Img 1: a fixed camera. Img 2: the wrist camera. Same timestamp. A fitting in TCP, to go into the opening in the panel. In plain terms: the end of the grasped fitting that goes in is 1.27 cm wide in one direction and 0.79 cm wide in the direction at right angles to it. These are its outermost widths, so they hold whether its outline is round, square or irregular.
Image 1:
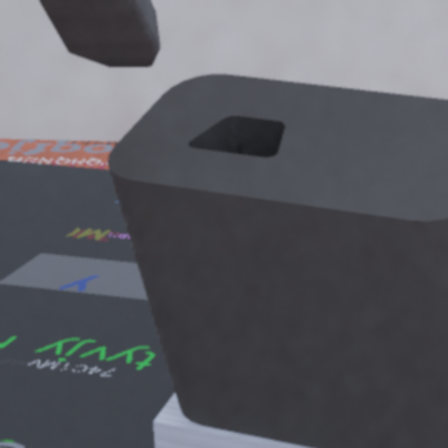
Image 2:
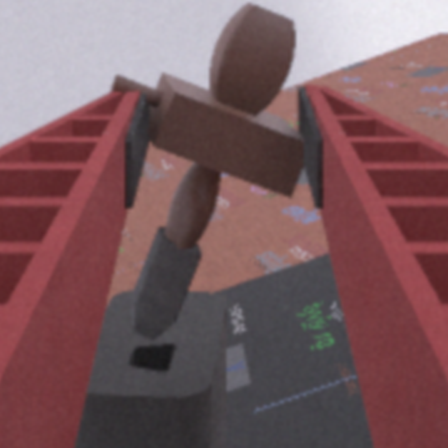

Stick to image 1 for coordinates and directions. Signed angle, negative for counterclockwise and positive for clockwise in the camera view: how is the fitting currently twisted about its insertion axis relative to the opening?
-12.3°
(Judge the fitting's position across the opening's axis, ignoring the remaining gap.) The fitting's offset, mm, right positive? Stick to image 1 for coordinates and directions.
-11.6 mm
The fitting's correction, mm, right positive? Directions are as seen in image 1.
11.6 mm
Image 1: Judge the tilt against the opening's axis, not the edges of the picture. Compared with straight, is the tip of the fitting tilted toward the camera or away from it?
The tip is tilted 20.4° away from the camera.
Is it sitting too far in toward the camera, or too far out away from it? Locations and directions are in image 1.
Too far out away from it
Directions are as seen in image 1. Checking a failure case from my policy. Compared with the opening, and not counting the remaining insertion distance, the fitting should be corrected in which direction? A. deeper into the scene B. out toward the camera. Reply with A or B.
B
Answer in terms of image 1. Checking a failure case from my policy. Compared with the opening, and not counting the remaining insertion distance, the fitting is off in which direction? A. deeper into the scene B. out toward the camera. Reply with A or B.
A
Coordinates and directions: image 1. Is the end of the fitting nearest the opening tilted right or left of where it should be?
right
